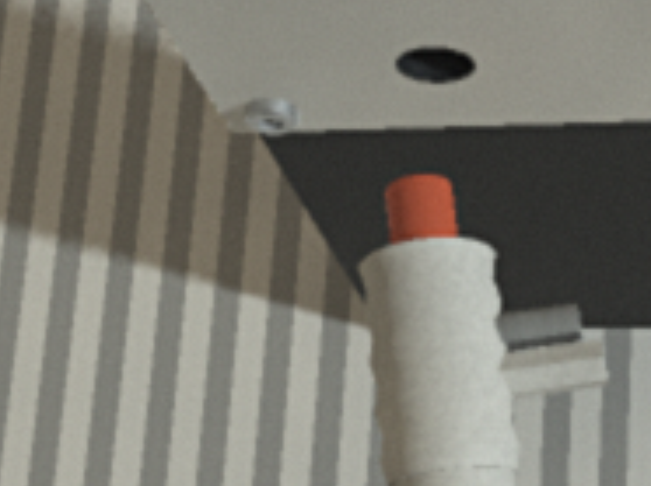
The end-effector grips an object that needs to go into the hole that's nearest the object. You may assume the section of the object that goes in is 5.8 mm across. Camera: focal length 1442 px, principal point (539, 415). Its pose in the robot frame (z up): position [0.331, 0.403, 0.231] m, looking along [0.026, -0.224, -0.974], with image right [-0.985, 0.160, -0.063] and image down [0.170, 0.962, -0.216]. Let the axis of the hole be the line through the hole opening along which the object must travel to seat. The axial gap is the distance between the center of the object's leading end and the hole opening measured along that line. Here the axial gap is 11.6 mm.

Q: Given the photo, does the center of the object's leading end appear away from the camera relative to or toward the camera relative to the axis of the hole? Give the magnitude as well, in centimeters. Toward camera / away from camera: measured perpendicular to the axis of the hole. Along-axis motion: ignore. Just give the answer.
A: away, 0.01 cm

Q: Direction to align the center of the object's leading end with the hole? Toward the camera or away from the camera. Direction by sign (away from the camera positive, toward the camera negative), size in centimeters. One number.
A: -0.01

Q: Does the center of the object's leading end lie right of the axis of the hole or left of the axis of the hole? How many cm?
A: left, 0.14 cm

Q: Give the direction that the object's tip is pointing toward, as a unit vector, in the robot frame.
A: [-0.03, -1.00, 0.00]

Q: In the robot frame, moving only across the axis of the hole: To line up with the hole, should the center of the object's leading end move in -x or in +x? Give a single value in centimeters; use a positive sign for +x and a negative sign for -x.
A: -0.14

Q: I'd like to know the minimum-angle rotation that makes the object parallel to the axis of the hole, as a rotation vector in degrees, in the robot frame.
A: [0, 0, -7]

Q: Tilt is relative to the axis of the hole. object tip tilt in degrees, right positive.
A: -7.2

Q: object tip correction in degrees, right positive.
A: 7.2

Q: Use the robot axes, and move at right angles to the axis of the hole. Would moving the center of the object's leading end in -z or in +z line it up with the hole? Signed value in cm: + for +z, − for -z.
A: -0.01
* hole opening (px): (435, 65)
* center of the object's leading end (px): (418, 187)
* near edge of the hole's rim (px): (436, 48)
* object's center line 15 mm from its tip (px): (437, 350)
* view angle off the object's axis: 67.7°
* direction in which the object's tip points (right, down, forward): [-0.13, -0.97, 0.22]
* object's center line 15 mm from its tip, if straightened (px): (415, 352)
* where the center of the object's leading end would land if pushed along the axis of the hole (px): (420, 65)
